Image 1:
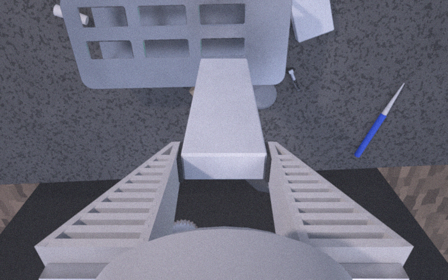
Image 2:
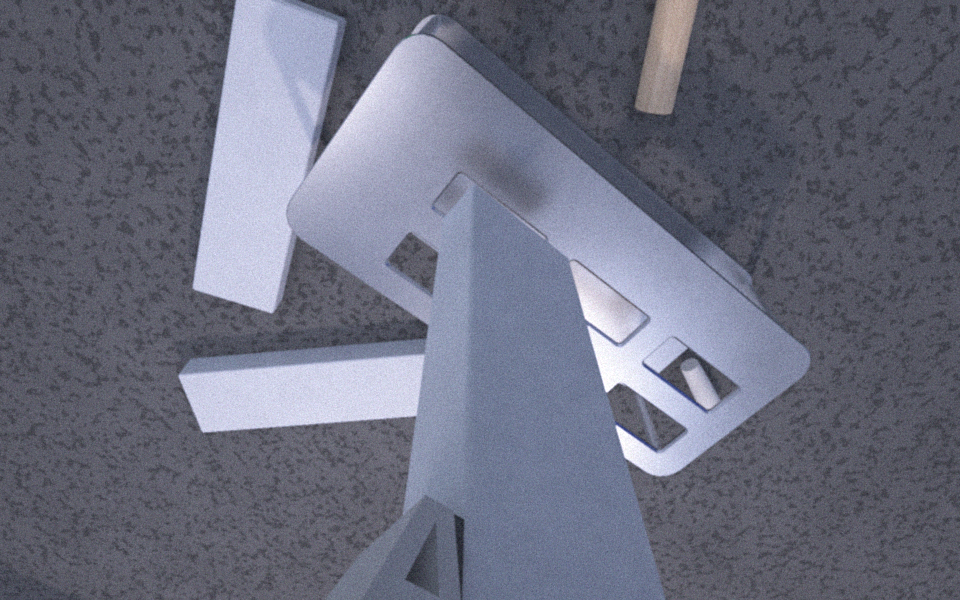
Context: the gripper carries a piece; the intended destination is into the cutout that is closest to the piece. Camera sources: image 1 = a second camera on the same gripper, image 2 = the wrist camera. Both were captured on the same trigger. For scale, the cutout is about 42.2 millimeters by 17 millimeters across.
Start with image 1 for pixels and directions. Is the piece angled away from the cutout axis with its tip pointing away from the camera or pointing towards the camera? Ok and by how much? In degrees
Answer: towards, 1°
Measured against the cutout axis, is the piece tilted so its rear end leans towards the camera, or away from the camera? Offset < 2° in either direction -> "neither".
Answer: neither
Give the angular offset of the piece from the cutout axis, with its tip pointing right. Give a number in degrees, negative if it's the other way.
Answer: +1
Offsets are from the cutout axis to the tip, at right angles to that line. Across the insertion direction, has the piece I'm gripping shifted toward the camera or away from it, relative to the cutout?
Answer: It has shifted away from the camera.
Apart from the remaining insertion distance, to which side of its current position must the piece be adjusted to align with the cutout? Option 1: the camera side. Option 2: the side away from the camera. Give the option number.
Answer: 1
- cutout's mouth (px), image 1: [223, 48]
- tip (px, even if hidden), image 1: [224, 67]
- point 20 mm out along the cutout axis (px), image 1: [223, 53]
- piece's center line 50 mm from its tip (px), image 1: [224, 89]
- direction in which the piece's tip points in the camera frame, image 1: [0.00, -0.55, 0.84]
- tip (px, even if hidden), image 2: [506, 239]
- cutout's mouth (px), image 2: [490, 223]
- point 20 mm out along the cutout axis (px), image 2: [490, 245]
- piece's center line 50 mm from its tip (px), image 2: [513, 316]
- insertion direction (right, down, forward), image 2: [0.02, -0.49, 0.87]
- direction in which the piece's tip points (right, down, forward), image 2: [0.00, -0.49, 0.87]
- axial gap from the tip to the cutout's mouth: 31 mm
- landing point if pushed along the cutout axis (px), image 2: [505, 206]
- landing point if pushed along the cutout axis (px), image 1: [223, 57]
